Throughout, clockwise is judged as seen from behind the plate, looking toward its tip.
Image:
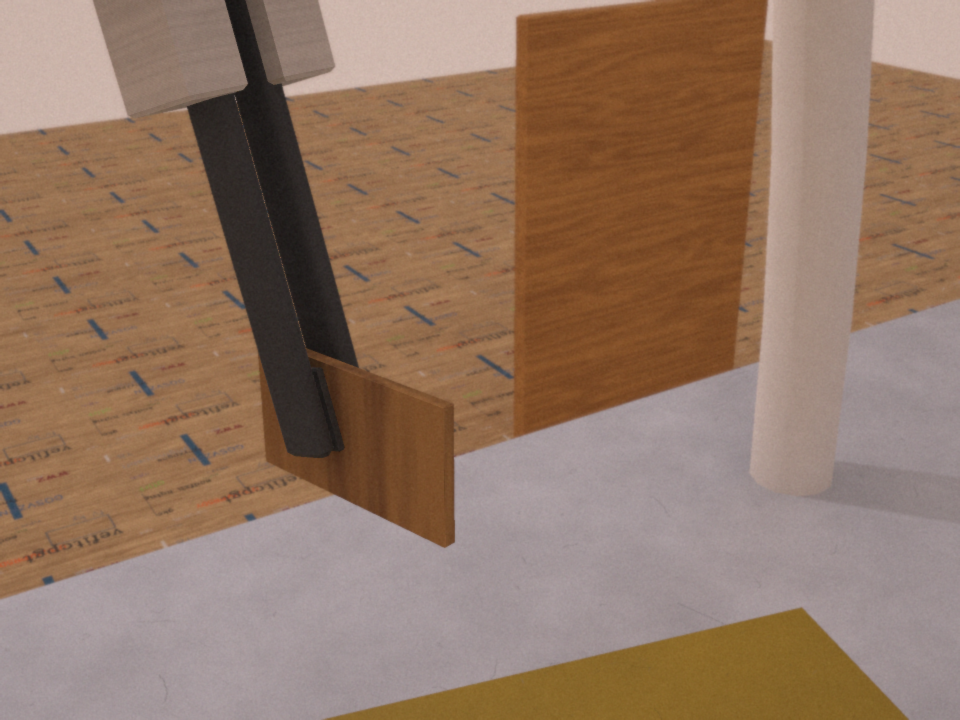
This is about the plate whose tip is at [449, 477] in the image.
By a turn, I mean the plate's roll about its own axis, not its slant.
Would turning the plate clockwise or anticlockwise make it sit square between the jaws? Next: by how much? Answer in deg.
3° clockwise
